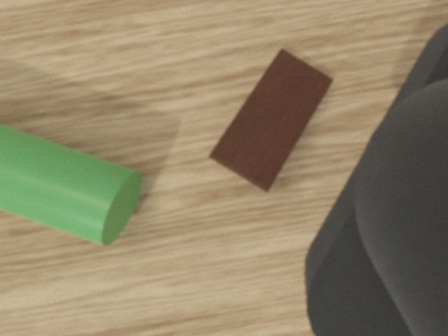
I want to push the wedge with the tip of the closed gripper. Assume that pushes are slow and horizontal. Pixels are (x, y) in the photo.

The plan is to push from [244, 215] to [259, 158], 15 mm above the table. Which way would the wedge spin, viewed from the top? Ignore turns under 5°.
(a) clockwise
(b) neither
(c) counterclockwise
b
